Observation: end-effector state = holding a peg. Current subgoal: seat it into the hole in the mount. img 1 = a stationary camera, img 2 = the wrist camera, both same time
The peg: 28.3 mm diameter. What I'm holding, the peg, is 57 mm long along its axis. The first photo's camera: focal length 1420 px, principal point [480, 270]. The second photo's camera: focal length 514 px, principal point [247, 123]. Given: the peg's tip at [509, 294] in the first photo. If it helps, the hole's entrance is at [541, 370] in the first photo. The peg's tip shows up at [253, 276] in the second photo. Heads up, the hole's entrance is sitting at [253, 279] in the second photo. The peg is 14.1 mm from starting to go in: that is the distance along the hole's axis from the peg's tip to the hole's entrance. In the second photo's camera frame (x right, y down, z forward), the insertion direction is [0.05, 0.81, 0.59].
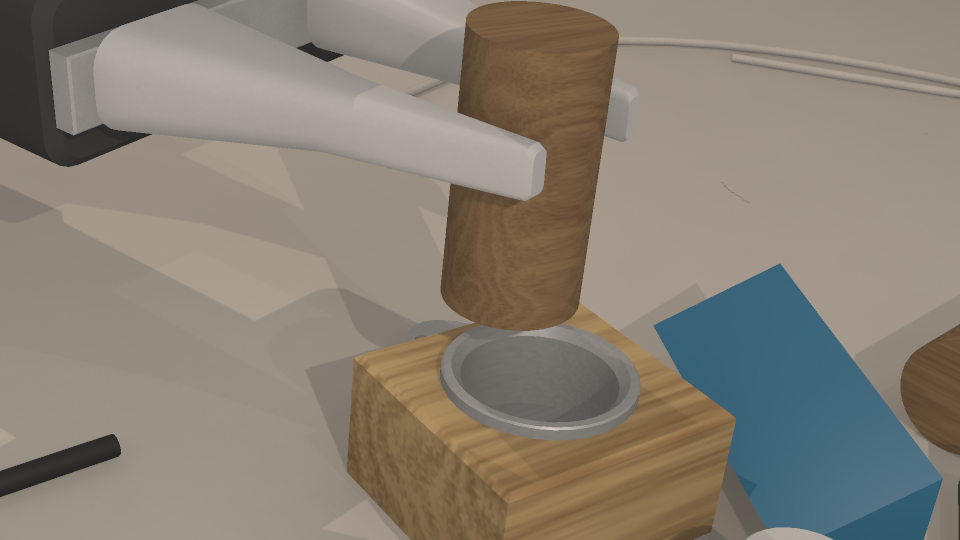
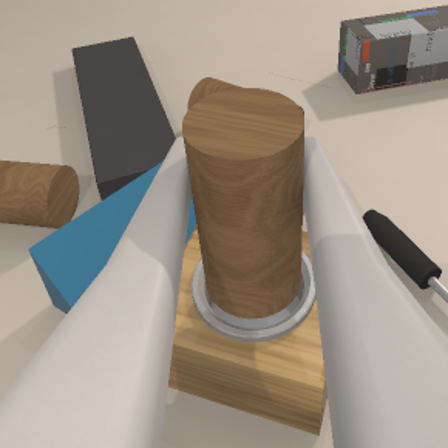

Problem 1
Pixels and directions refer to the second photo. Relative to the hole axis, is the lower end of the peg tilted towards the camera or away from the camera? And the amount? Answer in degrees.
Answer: 0 degrees
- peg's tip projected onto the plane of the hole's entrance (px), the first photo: [502, 352]
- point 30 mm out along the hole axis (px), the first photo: [559, 240]
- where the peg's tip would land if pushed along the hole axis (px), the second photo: [255, 304]
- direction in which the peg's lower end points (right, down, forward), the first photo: [-0.10, 0.87, 0.48]
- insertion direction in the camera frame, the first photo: [-0.10, 0.87, 0.48]
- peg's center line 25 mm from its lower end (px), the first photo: [523, 183]
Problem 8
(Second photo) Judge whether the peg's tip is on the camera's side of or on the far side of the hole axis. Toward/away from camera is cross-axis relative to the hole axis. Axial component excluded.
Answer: camera's side
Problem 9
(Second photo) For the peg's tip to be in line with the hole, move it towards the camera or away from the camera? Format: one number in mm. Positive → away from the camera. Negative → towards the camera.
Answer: 9.5
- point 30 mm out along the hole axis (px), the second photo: [249, 214]
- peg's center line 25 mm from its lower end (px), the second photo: [249, 217]
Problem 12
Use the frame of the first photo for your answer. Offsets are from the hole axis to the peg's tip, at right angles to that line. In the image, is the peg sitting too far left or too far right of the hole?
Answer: Left
